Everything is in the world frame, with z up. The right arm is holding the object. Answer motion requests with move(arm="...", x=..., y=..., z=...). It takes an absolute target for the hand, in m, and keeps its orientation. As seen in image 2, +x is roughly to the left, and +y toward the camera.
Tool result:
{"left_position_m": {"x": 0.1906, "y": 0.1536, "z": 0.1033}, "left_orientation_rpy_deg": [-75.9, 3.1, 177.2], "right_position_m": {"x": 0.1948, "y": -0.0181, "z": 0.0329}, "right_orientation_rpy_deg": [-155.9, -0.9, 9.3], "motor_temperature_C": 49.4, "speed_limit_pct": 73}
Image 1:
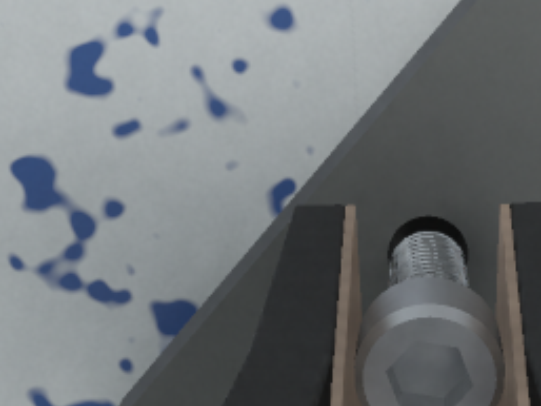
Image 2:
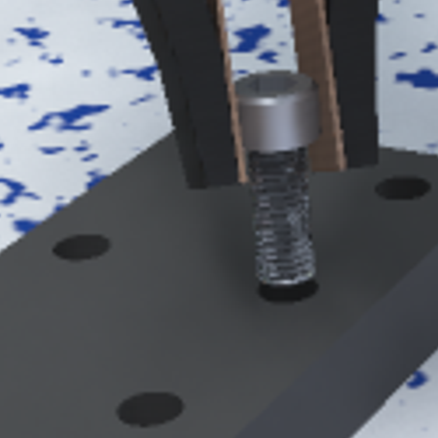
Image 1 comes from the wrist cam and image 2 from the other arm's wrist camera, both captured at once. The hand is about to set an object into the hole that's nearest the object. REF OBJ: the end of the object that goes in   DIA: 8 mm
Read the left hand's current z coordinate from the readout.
0.1033

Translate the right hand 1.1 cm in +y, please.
move(arm="right", x=0.1948, y=-0.0071, z=0.0329)
